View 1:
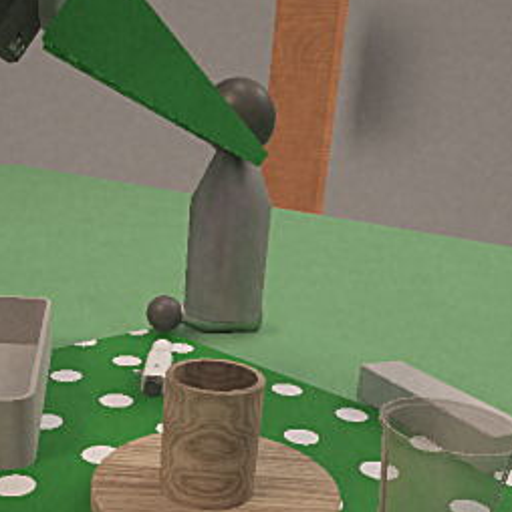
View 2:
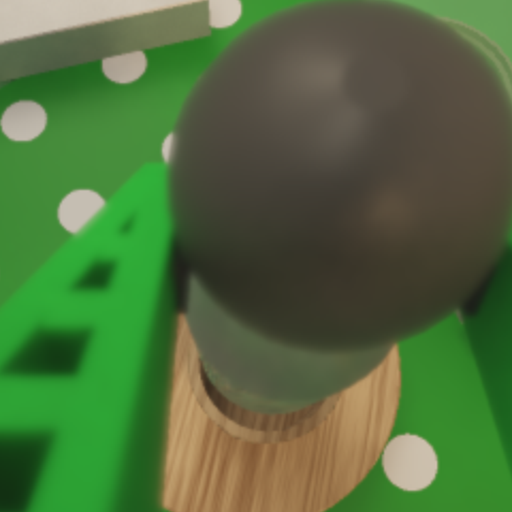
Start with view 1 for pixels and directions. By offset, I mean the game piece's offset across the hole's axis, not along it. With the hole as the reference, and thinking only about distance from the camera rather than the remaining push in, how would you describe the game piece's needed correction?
Closer to the camera
